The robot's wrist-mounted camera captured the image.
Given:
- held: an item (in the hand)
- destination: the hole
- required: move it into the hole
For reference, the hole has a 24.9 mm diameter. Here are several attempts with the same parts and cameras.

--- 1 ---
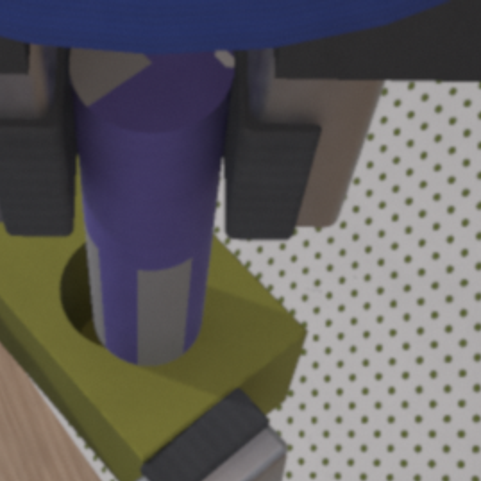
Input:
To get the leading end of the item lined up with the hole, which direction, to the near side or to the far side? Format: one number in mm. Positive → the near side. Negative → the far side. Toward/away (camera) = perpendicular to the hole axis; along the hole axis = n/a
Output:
-5.8

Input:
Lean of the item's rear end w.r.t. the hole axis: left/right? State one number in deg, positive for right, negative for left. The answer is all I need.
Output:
+1

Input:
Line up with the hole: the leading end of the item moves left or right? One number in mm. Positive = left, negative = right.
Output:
+3.5

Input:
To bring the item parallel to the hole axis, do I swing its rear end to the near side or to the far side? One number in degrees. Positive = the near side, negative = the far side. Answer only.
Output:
0
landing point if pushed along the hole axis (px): (148, 316)

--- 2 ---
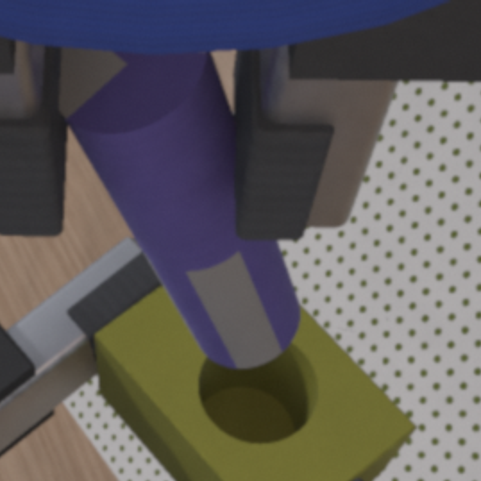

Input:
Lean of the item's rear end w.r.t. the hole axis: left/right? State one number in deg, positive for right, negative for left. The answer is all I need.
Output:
-18

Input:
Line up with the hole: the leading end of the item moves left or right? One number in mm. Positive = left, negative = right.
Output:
-5.8
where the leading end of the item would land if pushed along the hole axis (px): (229, 384)

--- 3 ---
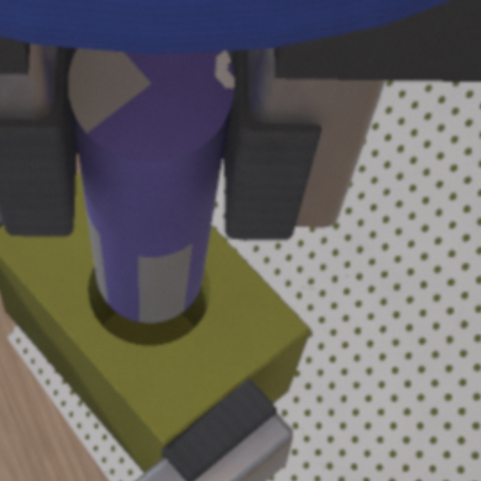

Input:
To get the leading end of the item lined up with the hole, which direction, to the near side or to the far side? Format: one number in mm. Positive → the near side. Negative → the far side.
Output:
-6.4

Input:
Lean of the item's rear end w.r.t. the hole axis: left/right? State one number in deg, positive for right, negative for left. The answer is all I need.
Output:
0

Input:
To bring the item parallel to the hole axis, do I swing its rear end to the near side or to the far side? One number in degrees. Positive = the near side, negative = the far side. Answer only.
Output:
-10
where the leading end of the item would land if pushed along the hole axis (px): (148, 318)
